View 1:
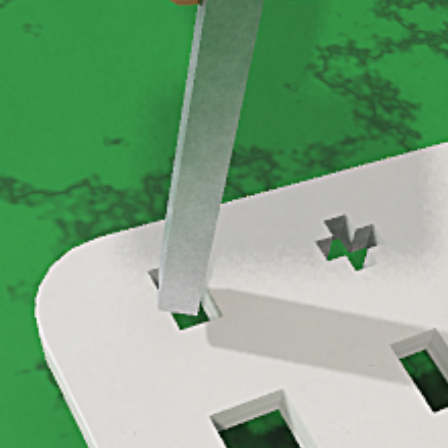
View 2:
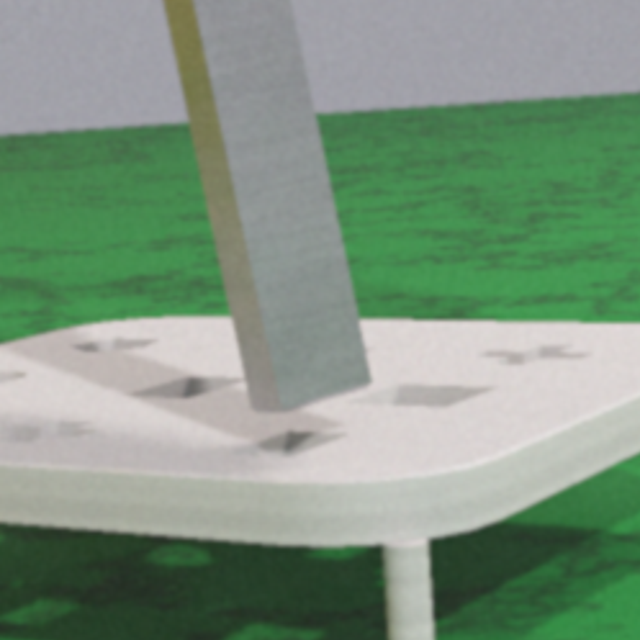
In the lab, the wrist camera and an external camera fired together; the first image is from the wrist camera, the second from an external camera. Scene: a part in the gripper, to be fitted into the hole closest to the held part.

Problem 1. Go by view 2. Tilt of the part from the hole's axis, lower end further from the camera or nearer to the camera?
Nearer

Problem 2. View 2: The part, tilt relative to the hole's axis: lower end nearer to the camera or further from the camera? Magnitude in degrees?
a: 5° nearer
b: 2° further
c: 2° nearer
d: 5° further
c

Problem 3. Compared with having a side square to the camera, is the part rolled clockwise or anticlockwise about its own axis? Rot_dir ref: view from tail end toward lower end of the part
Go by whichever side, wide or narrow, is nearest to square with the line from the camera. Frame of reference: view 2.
Anticlockwise

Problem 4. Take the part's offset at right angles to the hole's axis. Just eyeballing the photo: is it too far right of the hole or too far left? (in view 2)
It's too far right.

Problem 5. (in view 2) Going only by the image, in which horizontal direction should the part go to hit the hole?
Leftward

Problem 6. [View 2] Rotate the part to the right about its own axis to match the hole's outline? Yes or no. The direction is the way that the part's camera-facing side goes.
Yes

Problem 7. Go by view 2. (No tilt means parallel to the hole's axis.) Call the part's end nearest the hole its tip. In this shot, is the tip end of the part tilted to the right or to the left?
It's tilted to the right.

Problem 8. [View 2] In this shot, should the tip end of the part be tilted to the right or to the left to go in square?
It should be tilted to the left.
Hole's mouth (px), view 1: (185, 293)
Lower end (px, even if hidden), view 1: (177, 288)
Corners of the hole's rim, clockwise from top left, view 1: (147, 271), (190, 258), (223, 316), (180, 330)
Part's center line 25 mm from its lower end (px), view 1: (197, 181)
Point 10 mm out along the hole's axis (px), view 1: (186, 259)
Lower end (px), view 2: (312, 400)
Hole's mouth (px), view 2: (288, 443)
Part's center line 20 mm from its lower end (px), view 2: (278, 239)
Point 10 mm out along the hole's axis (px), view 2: (283, 362)
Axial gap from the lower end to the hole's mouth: 5 mm
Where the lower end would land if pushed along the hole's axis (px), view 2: (315, 441)
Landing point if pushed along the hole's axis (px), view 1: (177, 305)
